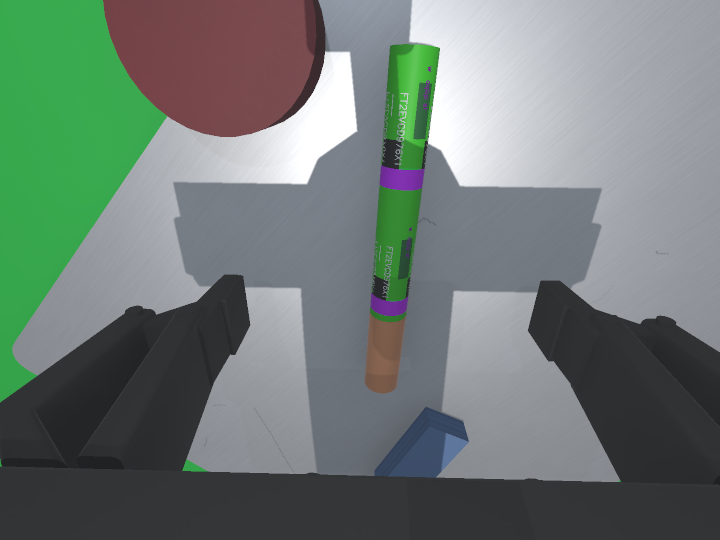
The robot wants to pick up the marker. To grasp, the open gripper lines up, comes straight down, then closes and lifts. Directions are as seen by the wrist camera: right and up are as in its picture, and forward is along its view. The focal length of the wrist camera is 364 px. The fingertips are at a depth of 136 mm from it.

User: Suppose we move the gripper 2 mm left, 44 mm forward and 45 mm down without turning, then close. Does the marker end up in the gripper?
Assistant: Yes

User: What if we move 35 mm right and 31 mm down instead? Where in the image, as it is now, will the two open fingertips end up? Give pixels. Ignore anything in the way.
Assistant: (340, 382) and (627, 388)

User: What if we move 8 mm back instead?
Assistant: (239, 302) and (544, 308)

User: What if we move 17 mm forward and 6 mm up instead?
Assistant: (259, 282) and (513, 287)
